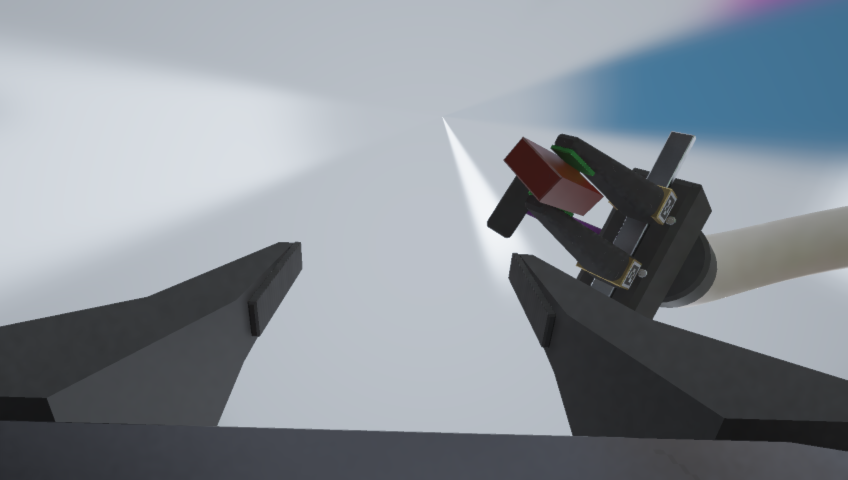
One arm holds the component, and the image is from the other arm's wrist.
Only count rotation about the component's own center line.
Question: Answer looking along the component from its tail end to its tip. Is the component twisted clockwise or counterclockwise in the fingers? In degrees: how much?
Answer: Counterclockwise, 25 deg
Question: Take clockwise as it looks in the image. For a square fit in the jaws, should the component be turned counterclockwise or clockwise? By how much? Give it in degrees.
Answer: Counterclockwise, 25 deg
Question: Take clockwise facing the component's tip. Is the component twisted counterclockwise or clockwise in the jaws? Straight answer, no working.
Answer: Clockwise
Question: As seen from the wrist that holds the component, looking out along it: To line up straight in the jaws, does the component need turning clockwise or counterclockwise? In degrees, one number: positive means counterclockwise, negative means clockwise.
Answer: -25
